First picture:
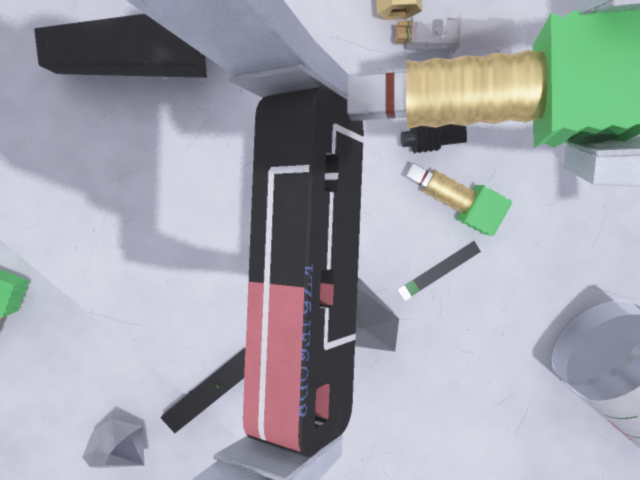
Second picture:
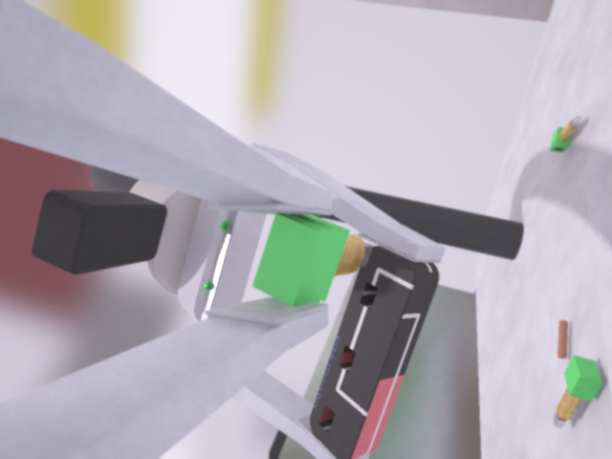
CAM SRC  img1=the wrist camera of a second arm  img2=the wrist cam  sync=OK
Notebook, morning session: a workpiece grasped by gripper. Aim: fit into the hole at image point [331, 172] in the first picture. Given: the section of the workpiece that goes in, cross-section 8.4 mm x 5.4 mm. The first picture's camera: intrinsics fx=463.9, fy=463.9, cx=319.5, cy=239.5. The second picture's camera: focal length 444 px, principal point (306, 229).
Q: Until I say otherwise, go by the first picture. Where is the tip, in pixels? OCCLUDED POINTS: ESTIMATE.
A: (349, 98)
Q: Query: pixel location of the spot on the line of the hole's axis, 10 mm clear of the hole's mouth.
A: (371, 170)
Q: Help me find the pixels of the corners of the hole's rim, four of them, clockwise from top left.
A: (326, 150), (339, 155), (337, 193), (324, 190)
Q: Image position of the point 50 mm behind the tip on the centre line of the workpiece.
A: (607, 80)
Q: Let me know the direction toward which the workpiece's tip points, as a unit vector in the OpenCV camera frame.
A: [-0.98, 0.01, 0.21]
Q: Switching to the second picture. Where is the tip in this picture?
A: (363, 253)
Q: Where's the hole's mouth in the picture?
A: (368, 295)
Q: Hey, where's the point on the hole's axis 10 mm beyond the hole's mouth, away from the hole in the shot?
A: (351, 295)
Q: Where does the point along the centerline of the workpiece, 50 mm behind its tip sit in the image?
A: (296, 258)
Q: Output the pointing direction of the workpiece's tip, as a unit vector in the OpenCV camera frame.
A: [0.47, 0.02, 0.88]
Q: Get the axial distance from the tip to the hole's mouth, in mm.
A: 5.9 mm
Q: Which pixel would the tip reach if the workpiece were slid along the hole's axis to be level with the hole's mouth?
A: (373, 254)
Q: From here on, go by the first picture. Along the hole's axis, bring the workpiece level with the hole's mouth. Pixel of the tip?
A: (325, 102)
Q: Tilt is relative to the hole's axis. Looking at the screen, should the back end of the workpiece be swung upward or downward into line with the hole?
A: upward
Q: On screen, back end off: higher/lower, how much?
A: Lower, 2°
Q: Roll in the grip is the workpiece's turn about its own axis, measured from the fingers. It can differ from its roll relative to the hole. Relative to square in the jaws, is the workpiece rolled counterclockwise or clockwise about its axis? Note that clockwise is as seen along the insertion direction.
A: Clockwise
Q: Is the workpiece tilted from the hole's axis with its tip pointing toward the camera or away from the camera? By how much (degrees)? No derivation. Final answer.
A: Toward, 19°
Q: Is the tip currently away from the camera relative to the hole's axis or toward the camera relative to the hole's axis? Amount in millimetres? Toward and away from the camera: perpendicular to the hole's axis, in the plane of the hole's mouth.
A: Toward, 0.2 mm
